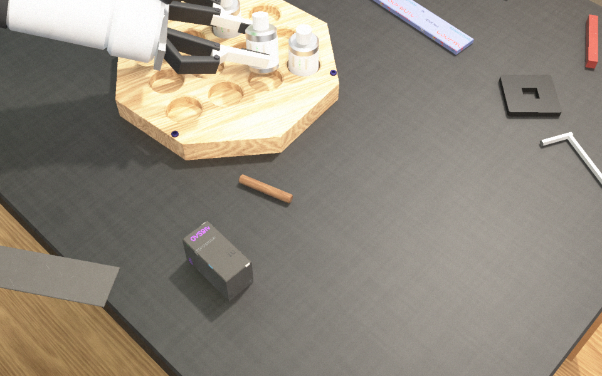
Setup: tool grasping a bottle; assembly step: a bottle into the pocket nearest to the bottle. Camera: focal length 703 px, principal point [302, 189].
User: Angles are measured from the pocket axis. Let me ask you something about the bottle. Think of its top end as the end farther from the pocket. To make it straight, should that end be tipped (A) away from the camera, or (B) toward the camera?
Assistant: B
